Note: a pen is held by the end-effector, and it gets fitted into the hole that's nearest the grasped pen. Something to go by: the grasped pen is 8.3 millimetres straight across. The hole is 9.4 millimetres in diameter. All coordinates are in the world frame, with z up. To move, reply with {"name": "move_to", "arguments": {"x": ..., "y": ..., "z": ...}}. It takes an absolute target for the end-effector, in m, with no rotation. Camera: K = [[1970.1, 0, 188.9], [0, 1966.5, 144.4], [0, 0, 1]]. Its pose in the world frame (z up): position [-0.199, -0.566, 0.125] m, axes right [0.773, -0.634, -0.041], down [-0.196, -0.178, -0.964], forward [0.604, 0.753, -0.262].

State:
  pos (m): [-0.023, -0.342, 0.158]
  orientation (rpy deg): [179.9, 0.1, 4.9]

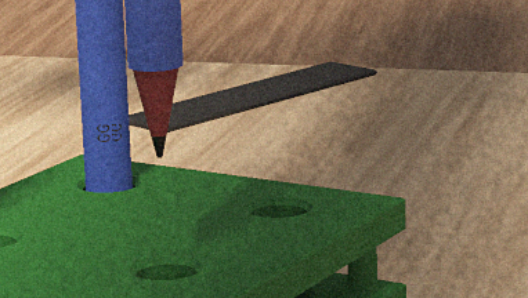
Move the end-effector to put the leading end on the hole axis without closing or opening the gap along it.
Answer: {"name": "move_to", "arguments": {"x": -0.023, "y": -0.342, "z": 0.158}}

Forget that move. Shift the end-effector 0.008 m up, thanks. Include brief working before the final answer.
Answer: Now at [-0.023, -0.342, 0.158]
Move by [0.000, 0.000, 0.008]
x: -0.023 + 0.000 = -0.023
y: -0.342 + 0.000 = -0.342
z: 0.158 + 0.008 = 0.166
So: {"name": "move_to", "arguments": {"x": -0.023, "y": -0.342, "z": 0.166}}
